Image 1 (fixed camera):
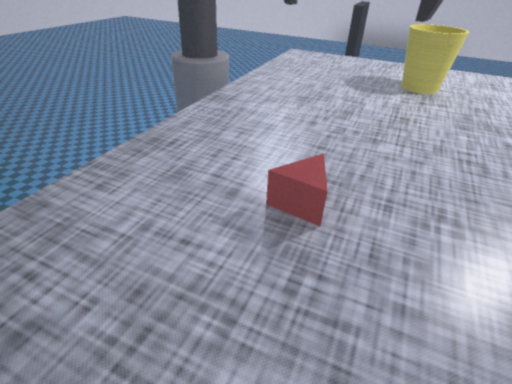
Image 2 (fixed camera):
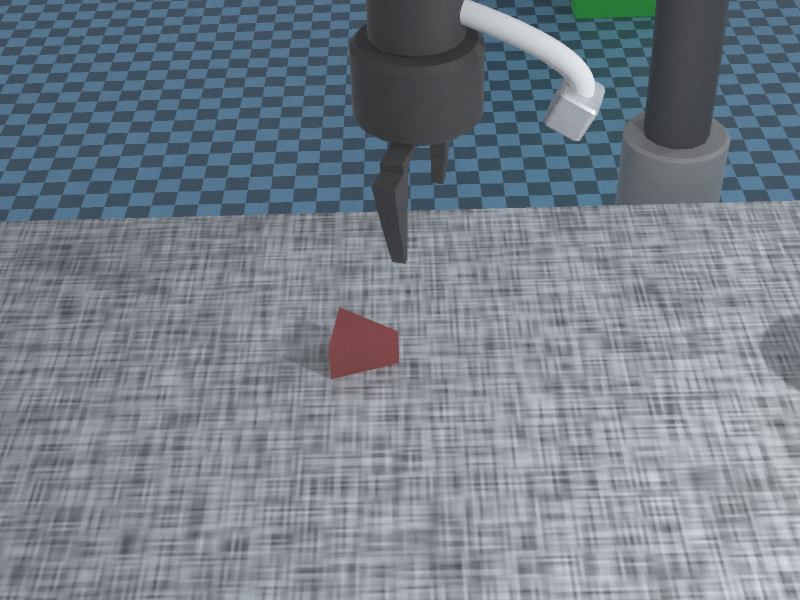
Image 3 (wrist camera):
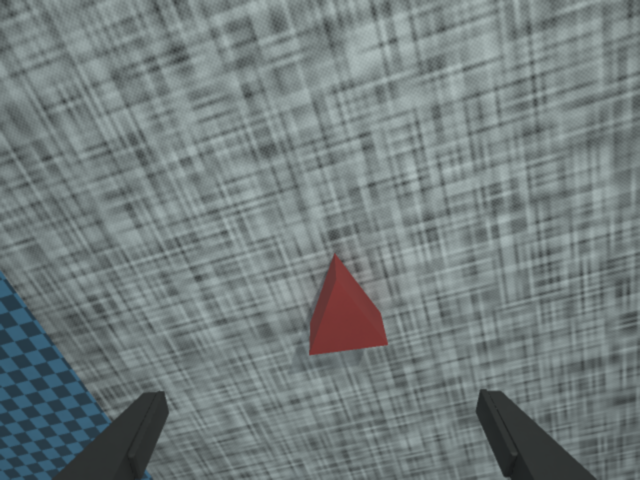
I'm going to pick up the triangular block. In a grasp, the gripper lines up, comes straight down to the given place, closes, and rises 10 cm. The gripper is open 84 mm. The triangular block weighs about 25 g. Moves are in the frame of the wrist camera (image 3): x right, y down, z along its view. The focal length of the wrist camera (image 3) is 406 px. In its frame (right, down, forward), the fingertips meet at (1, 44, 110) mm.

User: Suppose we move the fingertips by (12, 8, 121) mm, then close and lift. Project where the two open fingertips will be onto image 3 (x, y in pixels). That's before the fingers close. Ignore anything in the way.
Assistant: (268, 330) and (415, 329)

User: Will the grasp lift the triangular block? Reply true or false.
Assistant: true

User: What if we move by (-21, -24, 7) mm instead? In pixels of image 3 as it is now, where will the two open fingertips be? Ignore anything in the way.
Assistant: (103, 307) and (395, 305)

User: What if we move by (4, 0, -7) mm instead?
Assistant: (172, 412) and (502, 410)
